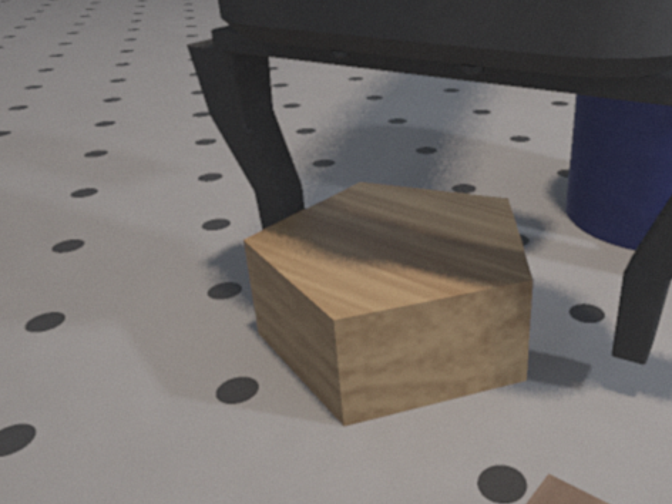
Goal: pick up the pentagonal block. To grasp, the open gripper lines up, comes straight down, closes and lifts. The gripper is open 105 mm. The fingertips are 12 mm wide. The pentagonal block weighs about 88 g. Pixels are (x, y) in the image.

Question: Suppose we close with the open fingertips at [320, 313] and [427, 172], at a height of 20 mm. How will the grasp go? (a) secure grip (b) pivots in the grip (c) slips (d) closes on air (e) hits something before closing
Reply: e
